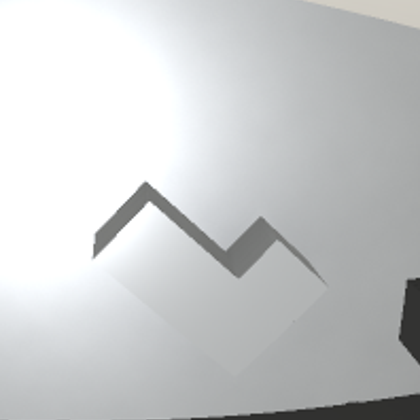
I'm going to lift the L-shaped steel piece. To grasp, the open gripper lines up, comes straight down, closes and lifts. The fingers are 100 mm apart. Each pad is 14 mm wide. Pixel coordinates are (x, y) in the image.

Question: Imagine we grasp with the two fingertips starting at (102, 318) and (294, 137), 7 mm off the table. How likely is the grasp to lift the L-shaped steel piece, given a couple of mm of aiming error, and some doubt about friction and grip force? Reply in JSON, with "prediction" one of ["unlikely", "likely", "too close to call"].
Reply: {"prediction": "likely"}
